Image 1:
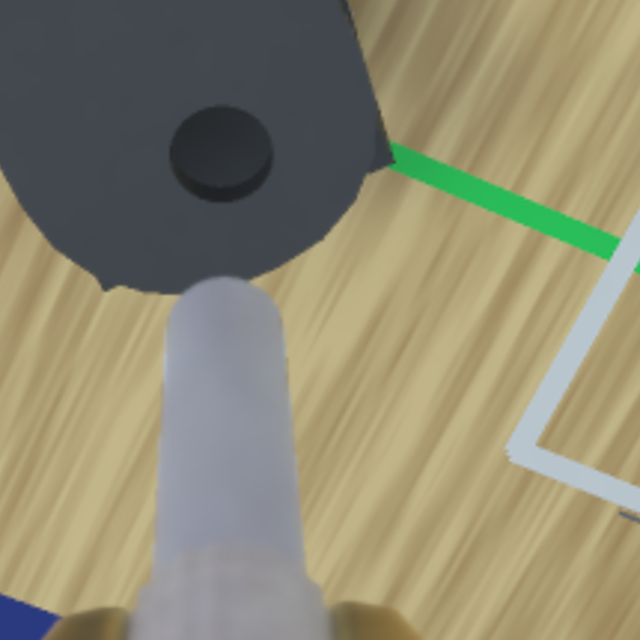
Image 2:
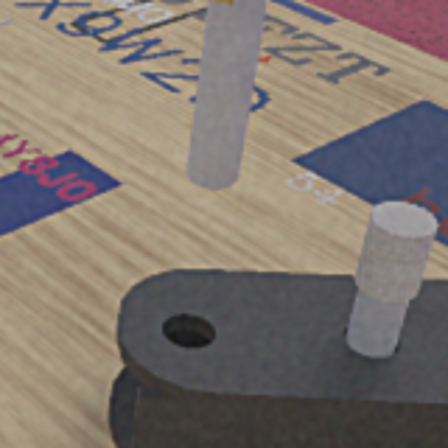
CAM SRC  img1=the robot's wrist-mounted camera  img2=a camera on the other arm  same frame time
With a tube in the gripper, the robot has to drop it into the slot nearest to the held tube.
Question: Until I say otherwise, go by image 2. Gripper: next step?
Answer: It's lined up and straight, so guide it straight in.
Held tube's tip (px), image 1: [224, 325]
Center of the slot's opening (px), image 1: [221, 154]
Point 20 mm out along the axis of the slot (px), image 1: [223, 244]
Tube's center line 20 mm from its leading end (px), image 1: [227, 475]
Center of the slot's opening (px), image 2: [189, 331]
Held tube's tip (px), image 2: [211, 177]
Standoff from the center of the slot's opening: 34.3 mm
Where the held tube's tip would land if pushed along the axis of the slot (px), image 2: [189, 331]
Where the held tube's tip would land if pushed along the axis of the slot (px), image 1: [221, 154]
